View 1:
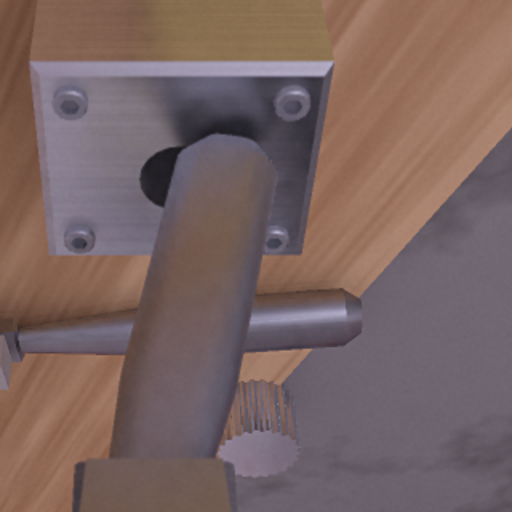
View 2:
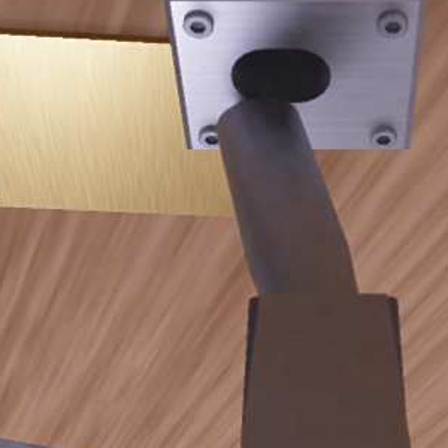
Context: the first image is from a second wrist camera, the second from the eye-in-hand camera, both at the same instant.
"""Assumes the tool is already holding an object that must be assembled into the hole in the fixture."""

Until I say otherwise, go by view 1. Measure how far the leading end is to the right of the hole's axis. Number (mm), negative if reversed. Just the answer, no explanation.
5.6
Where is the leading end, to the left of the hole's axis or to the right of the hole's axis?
Right
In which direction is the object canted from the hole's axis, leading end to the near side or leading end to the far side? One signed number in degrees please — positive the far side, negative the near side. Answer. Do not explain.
-10
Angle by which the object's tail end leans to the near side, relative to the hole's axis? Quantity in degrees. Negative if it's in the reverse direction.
-10
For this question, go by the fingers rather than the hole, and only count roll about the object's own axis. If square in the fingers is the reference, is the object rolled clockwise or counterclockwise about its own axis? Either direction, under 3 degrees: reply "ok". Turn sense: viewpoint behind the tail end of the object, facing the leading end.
ok
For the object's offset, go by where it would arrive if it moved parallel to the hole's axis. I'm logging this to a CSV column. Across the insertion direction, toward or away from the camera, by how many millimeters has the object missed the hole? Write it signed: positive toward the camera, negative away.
6.4
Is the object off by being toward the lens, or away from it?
Toward the lens, 6.4 mm.
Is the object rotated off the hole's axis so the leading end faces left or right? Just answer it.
Right
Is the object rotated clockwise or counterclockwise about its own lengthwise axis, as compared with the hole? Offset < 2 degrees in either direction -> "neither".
neither
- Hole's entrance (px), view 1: [196, 179]
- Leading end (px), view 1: [231, 149]
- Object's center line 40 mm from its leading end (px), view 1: [177, 385]
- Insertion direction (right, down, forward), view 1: [0.00, -0.76, 0.65]
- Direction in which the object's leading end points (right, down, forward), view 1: [0.22, -0.85, 0.48]
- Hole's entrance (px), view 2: [280, 76]
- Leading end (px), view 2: [254, 113]
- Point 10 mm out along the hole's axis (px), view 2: [279, 117]
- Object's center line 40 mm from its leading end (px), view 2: [300, 263]
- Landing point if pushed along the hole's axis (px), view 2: [254, 106]
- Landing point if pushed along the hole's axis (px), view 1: [230, 142]
